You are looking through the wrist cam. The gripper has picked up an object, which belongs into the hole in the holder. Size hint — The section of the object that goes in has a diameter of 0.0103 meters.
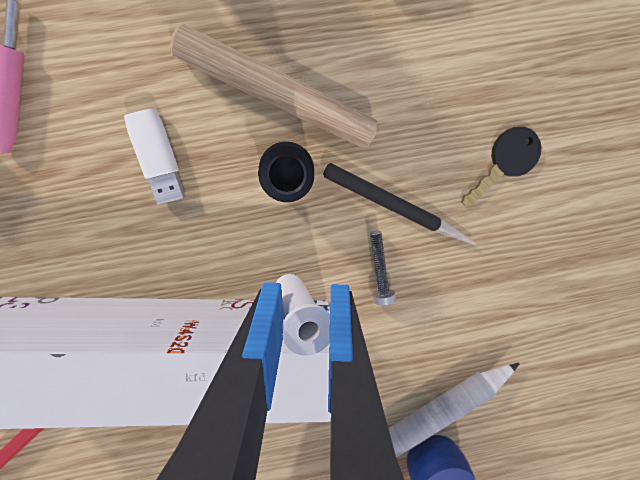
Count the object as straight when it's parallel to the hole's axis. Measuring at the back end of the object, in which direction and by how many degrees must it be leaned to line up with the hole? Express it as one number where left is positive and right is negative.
+9°
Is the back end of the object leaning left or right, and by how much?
Right, 9°
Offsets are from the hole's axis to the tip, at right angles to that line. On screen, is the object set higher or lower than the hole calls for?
lower
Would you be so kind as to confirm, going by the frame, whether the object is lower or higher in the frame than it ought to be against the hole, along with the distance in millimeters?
Lower, 38.6 mm
